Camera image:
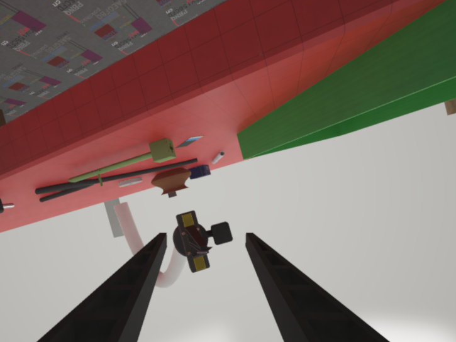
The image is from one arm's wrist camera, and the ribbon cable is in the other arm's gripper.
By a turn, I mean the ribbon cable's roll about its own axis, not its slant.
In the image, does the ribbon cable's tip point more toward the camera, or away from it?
Toward
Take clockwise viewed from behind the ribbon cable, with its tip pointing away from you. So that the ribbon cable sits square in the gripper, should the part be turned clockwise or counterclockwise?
Clockwise
